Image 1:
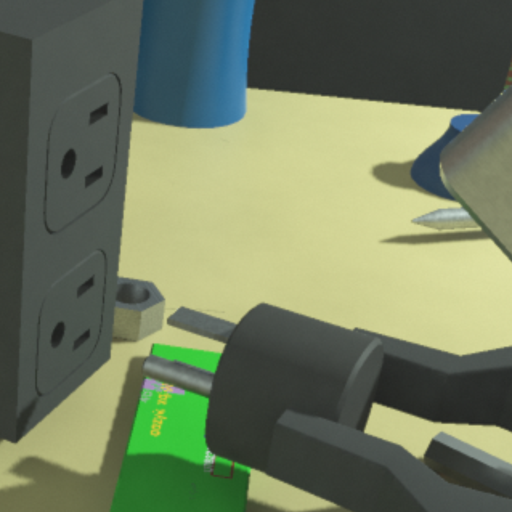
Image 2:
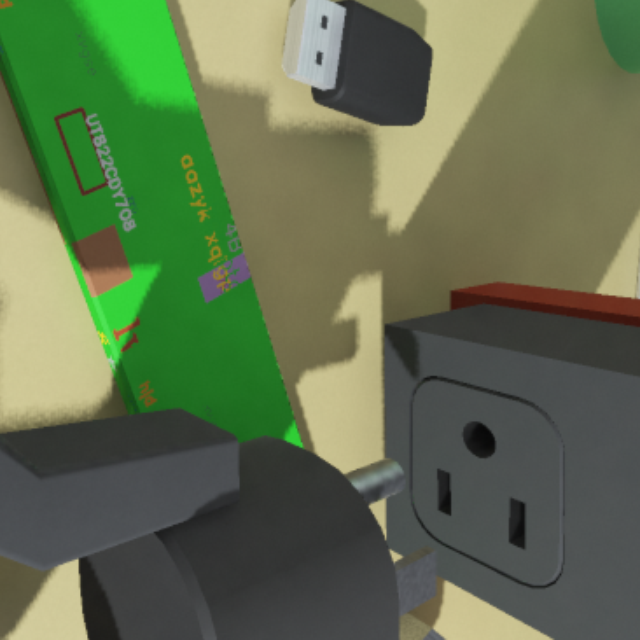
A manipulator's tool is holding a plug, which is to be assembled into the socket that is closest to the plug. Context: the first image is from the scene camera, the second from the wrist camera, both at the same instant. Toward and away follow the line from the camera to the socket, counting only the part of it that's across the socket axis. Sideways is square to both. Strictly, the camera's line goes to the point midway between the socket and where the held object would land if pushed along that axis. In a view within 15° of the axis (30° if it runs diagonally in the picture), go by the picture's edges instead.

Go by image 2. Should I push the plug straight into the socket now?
Yes. It's lined up and straight, so slide it straight in.
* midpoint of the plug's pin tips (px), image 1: [158, 352]
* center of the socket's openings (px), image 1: [71, 323]
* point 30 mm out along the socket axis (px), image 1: [200, 366]
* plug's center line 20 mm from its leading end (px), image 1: [248, 382]
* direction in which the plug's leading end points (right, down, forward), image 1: [-0.88, -0.35, 0.33]
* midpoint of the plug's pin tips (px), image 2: [394, 514]
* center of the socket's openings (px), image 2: [478, 475]
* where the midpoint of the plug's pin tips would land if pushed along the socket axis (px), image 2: [478, 476]
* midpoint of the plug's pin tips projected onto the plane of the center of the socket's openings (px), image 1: [72, 323]

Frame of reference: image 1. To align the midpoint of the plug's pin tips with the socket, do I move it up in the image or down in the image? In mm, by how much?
0 mm
